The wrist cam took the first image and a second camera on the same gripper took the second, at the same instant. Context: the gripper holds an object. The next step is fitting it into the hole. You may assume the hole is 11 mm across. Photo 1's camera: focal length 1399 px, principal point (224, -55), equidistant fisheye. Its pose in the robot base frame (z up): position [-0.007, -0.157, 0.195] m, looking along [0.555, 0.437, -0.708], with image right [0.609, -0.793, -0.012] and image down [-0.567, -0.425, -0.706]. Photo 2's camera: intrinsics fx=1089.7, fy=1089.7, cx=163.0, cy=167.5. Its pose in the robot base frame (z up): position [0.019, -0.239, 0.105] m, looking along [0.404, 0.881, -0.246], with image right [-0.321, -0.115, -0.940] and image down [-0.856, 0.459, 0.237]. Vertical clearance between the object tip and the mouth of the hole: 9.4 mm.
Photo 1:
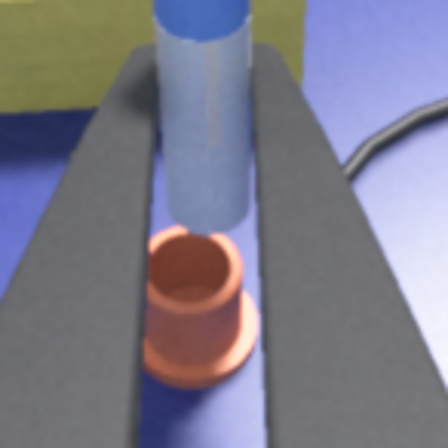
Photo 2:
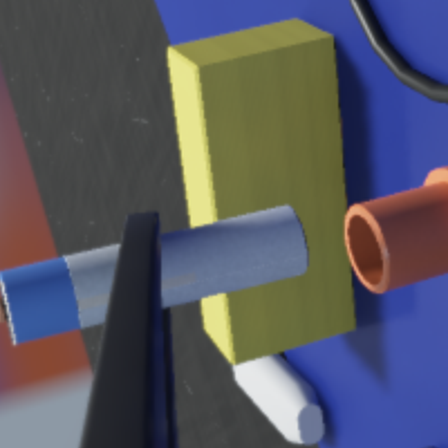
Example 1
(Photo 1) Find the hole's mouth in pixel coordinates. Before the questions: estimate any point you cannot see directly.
(189, 267)

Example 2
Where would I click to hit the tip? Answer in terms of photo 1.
(209, 204)

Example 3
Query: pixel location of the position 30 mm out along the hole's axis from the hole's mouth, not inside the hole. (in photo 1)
(180, 128)

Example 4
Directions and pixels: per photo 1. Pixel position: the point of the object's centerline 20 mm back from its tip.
(205, 97)

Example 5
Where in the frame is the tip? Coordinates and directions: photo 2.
(296, 239)

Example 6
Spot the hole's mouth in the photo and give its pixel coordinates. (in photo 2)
(364, 249)

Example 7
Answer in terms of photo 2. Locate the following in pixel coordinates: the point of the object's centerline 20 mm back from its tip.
(167, 269)

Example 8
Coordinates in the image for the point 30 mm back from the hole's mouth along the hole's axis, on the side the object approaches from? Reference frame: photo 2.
(176, 303)

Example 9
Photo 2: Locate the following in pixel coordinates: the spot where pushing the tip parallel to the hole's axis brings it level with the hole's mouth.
(353, 223)

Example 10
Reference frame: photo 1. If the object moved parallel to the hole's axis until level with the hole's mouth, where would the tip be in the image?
(210, 244)

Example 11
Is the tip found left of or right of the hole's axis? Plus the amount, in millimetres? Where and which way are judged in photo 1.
3 mm right

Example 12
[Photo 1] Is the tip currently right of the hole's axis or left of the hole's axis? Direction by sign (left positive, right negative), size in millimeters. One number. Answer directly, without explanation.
-3

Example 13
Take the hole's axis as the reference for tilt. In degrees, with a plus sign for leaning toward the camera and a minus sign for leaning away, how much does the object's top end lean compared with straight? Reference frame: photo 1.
-4°

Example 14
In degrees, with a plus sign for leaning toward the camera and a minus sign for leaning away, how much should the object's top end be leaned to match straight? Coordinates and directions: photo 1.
+4°

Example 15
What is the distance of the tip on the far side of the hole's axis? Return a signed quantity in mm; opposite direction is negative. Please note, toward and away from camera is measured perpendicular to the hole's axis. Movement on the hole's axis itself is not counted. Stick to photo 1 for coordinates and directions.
+3
